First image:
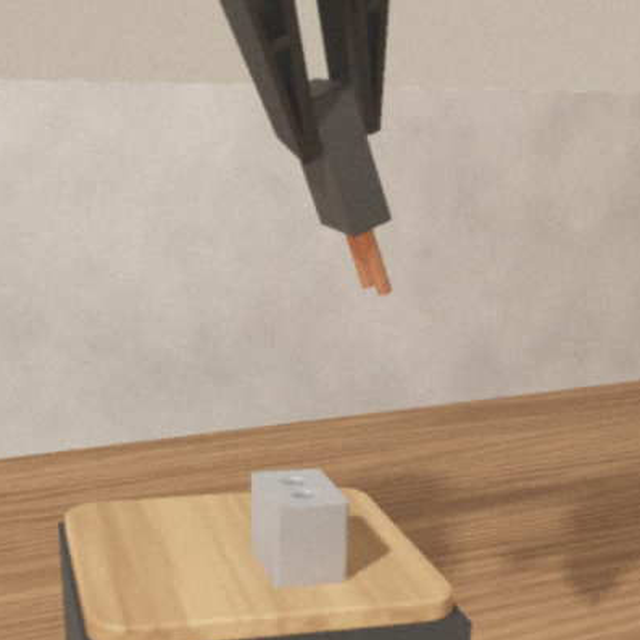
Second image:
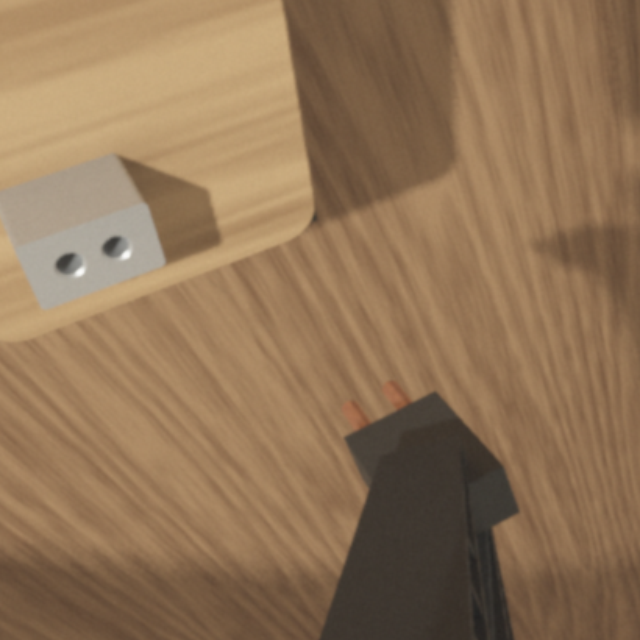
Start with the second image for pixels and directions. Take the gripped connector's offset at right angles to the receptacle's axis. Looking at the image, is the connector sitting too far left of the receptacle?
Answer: No

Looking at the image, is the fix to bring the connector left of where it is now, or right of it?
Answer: The fix is to bring it left.

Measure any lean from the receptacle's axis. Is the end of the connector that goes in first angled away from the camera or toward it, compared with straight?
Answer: away

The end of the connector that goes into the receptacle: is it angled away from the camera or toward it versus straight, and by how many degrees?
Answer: Away from the camera, 22.3°

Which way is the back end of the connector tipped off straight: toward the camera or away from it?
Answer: The back end is tipped toward the camera.

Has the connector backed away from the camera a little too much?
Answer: Yes

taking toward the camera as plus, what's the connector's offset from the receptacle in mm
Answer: -31.1 mm

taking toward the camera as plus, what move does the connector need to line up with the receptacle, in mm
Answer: +31.1 mm

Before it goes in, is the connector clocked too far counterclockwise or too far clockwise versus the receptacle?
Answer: counterclockwise
